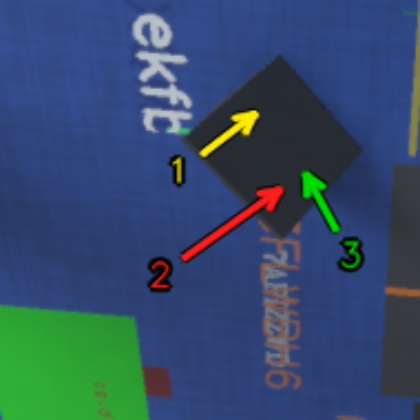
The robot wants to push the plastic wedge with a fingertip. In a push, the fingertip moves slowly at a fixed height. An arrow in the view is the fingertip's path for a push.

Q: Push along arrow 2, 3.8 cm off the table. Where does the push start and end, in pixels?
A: From (184, 257) to (279, 190)

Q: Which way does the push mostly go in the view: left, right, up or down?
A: right

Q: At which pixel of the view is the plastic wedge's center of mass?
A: (275, 145)

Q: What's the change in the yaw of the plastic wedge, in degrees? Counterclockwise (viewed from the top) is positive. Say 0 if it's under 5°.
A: 30
